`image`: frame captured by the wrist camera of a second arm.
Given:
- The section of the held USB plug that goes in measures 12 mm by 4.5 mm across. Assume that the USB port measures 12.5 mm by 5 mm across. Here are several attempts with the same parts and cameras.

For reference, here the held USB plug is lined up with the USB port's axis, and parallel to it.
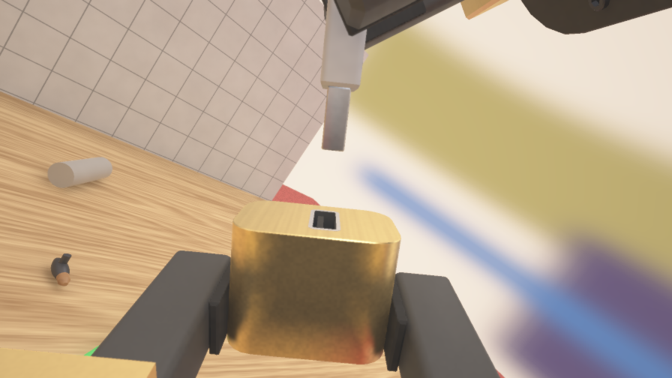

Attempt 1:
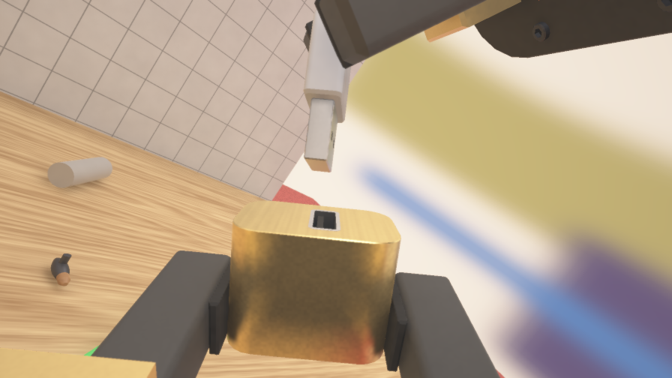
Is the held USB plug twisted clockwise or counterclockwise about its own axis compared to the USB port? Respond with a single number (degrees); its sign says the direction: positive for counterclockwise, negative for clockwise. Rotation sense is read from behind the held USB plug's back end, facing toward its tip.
-6.5

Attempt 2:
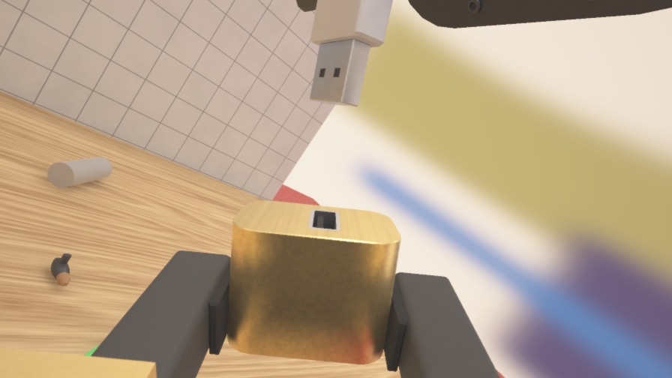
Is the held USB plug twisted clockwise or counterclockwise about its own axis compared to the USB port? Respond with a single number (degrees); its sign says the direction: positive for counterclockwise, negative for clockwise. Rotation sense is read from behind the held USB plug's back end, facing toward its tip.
34.5

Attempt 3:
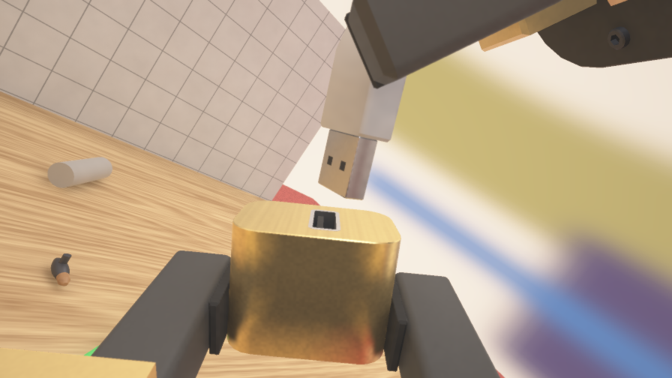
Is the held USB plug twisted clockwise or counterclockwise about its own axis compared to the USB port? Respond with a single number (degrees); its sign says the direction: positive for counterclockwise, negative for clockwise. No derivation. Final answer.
28.2

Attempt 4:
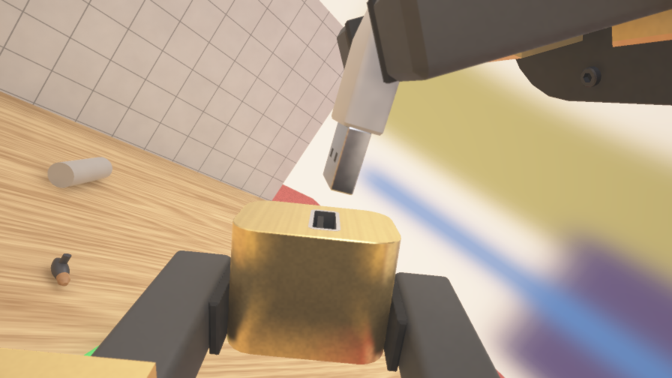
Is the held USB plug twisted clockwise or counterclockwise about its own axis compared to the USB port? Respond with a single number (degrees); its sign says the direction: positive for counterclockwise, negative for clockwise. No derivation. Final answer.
8.3

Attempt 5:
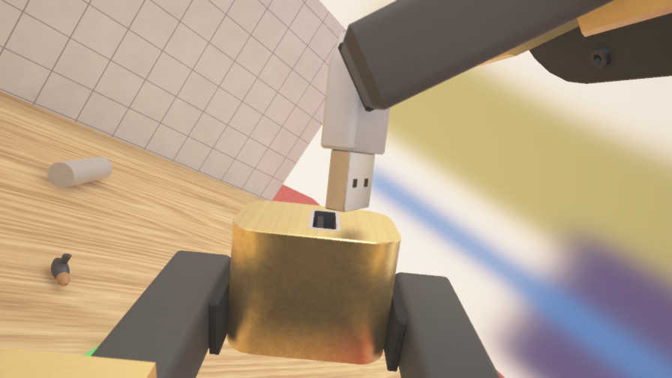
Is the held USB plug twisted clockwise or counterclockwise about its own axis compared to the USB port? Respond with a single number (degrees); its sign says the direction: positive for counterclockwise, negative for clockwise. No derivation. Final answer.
-31.4
